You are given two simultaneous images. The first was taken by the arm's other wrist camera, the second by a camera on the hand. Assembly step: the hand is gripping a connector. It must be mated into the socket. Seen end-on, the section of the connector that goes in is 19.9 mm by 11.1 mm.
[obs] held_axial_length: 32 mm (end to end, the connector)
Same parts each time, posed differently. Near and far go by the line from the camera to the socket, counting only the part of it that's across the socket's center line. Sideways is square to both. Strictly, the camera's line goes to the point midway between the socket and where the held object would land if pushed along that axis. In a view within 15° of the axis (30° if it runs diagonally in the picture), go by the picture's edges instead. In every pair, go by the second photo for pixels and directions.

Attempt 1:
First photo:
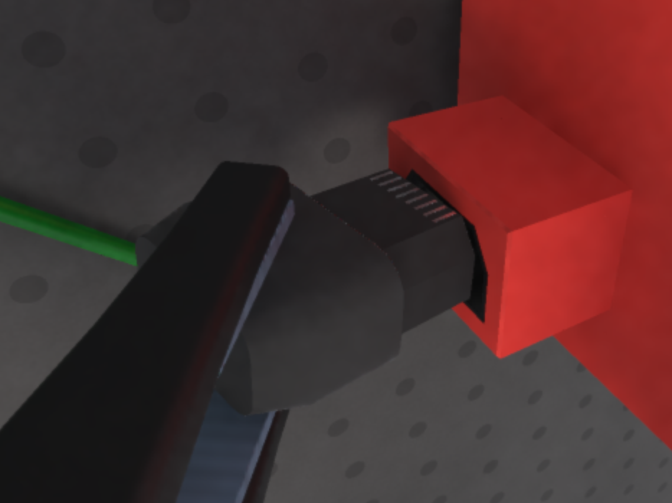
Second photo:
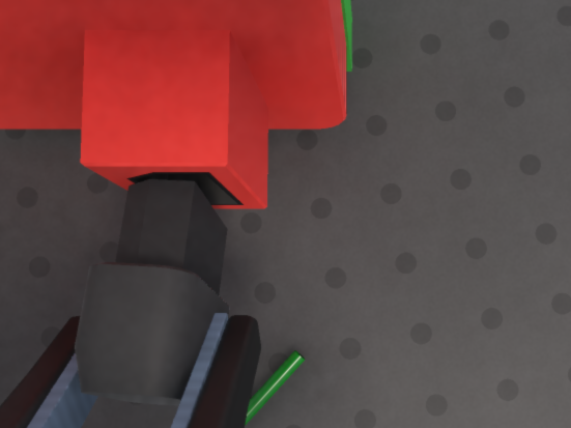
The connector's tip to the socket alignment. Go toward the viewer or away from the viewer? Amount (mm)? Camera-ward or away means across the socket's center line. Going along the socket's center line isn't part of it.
2 mm toward
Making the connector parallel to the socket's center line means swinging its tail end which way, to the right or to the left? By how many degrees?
6° right
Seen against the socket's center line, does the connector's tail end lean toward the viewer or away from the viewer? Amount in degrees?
9° toward
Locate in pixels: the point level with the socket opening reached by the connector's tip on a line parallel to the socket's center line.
(179, 192)
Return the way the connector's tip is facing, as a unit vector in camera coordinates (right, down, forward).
[0.06, -0.97, 0.25]

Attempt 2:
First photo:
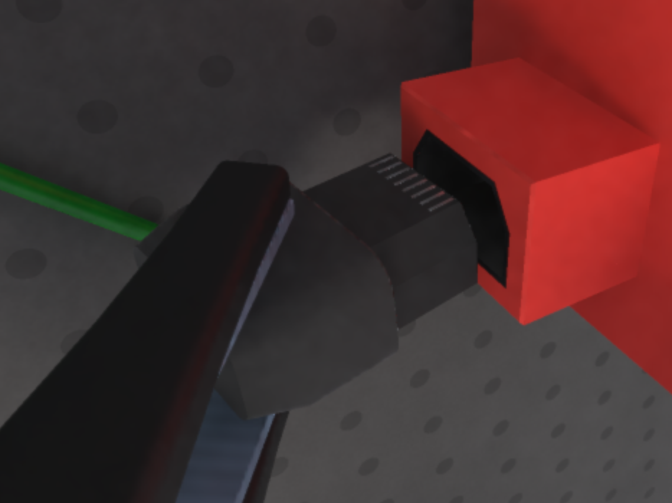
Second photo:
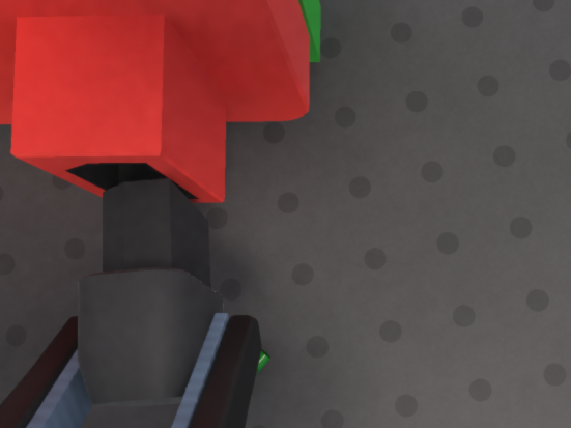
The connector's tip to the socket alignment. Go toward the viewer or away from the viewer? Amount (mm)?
2 mm toward
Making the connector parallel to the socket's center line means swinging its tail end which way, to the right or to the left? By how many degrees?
2° left
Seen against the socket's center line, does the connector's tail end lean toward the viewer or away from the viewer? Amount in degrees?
8° toward
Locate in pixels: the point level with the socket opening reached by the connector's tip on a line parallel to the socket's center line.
(156, 187)
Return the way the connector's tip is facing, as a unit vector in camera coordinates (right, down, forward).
[-0.09, -0.98, 0.19]
